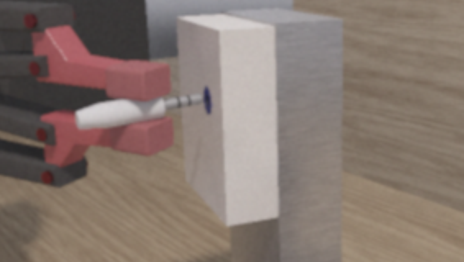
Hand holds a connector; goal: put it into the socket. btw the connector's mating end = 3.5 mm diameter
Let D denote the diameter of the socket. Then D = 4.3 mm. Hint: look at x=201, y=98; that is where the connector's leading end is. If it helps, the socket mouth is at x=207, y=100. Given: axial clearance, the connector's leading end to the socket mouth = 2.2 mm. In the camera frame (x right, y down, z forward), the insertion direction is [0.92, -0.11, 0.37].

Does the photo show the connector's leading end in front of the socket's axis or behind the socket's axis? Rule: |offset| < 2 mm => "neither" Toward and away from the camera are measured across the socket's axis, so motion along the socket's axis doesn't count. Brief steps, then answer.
Tip at x=201, y=98, socket at x=207, y=100
Gap along the axis ≈ 2.2 mm
Pushed straight in, it lands at x=207, y=97
Its miss has a component of 0.5 px toward the viewer
Scale that way ≈ 0.87 px/mm
Offset = 0.5 / 0.87 = 0.6 mm
Answer: neither
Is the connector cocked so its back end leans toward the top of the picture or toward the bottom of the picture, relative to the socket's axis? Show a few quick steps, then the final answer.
Tip at x=201, y=98
30 mm back along its center line: x=109, y=114
If it were straight, that would be at x=106, y=108
The difference has a component of 6.7 px toward the bottom of the picture
At about 3.31 px/mm, that's 6.7 / 3.31 = 2.0 mm
Its back end leans asin(2.0 / 30) = 4° that way, so its tip points toward the top of the picture
Answer: down
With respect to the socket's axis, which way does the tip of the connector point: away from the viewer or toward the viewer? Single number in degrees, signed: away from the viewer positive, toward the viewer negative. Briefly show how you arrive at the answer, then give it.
If it were straight, the connector would be seen about 74° from end-on
It's seen about 67° from end-on
Its back end leans 74 - 67 = 7° toward the viewer, so its tip points away from the viewer
Answer: 7
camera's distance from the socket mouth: 21.7 cm
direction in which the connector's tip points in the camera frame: [0.86, -0.18, 0.48]
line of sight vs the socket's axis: 74°
